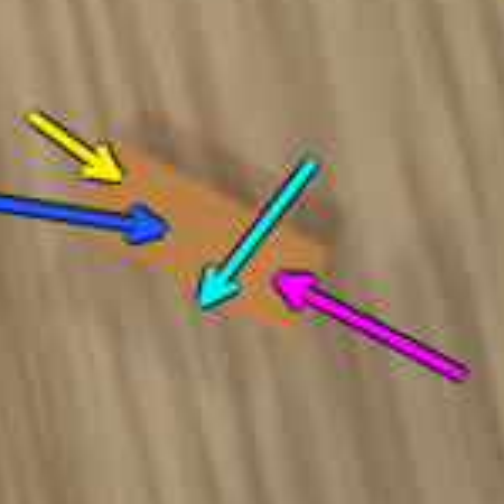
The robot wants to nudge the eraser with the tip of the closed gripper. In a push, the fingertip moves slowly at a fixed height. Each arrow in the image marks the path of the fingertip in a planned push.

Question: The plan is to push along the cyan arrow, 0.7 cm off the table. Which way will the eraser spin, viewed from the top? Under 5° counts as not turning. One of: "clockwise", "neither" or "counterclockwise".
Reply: clockwise
